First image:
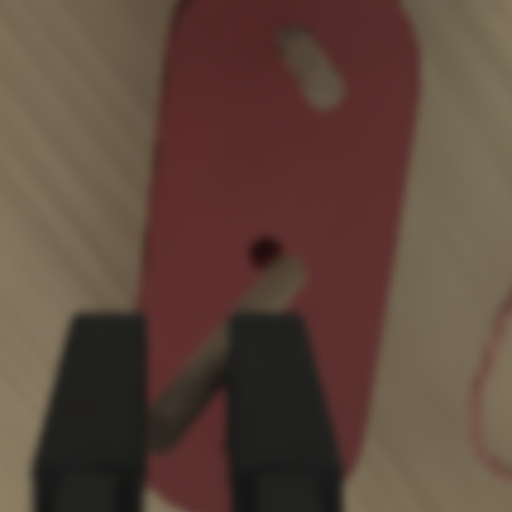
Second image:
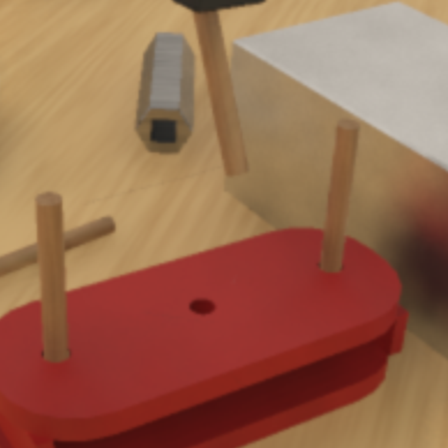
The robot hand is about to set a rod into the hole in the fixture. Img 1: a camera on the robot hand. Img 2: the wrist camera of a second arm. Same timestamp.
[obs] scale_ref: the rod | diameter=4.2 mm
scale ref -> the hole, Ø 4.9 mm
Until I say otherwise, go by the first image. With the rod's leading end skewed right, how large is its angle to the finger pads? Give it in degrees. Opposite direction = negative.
19
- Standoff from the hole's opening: 25.9 mm
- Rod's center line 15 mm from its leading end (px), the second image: (220, 85)
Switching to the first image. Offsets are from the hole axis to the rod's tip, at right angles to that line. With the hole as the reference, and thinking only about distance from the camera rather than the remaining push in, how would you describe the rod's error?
Closer to the camera than the target
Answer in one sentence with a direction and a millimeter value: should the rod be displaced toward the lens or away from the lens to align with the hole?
It should be displaced 5.7 mm away from the lens.
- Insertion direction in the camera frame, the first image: [-0.04, -0.29, 0.96]
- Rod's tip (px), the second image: (237, 172)
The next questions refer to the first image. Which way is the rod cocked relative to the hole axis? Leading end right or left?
Right
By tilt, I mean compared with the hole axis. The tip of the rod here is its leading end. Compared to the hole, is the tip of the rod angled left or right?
Right.
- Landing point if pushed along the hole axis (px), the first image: (267, 210)
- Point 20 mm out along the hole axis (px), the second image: (206, 212)
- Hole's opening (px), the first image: (265, 253)
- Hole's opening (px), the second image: (202, 306)
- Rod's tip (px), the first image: (288, 272)
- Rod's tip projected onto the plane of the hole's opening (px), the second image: (229, 296)
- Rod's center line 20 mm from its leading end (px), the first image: (238, 335)
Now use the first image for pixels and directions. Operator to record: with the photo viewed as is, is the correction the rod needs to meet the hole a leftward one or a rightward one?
Leftward
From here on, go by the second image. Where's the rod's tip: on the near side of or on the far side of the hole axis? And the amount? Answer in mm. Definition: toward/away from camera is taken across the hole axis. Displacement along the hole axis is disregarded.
3.7 mm to the far side
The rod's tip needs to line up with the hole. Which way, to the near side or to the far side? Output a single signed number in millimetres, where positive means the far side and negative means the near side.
-3.7
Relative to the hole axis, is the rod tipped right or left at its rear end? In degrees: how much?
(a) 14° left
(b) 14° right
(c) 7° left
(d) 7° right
a
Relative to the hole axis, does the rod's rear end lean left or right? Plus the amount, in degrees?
14° left
